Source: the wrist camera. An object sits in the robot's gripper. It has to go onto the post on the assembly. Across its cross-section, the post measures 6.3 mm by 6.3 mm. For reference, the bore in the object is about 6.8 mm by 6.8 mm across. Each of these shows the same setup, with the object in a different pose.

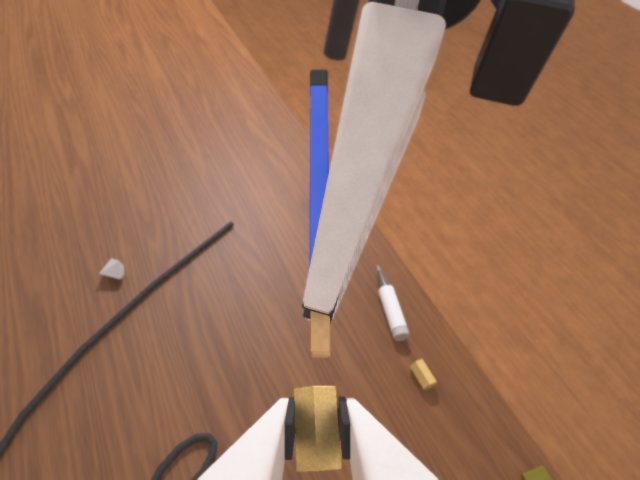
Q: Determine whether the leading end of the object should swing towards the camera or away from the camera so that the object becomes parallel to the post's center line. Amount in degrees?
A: Away, 1.3°

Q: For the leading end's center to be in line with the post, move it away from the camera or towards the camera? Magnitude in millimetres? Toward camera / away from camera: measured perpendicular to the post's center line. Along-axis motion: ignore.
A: Towards, 1 mm
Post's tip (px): (320, 356)

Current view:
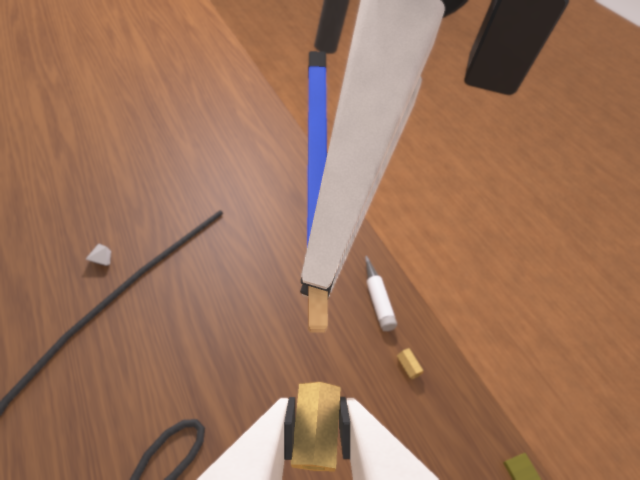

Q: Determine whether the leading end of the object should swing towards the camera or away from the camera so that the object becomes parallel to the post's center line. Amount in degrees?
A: Towards, 6.7°

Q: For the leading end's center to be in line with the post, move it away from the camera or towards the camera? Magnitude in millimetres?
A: Towards, 4 mm
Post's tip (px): (317, 330)

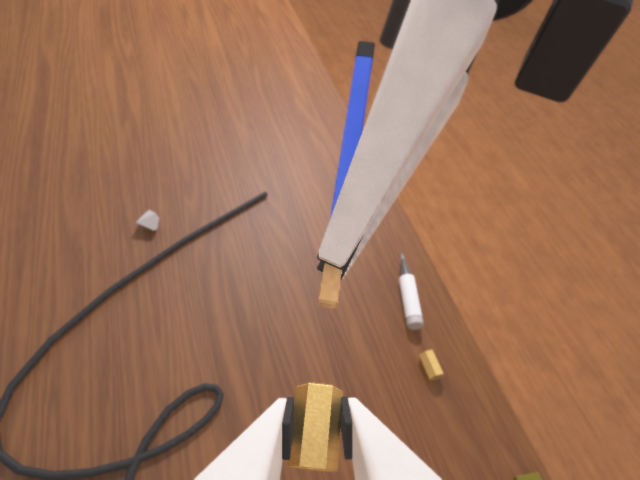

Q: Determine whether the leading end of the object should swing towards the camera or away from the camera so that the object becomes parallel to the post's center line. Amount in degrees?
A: Towards, 4.1°

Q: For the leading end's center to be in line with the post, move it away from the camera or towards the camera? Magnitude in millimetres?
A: 0 mm
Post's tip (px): (327, 305)

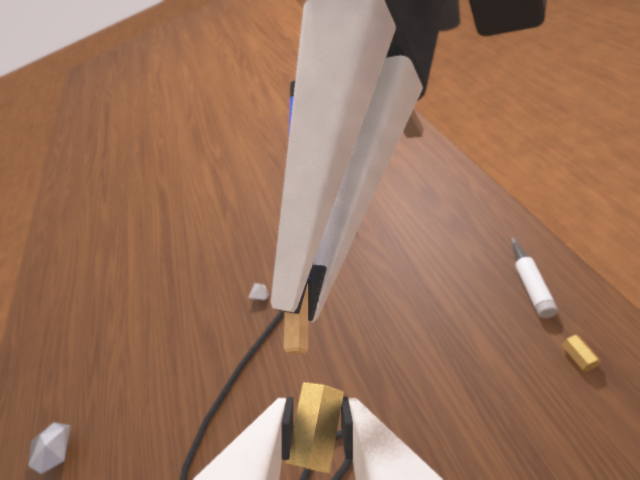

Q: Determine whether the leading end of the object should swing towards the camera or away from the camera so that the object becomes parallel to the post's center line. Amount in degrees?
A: Towards, 1.1°

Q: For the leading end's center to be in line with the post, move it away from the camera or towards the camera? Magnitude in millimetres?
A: Away, 7 mm
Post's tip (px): (295, 352)
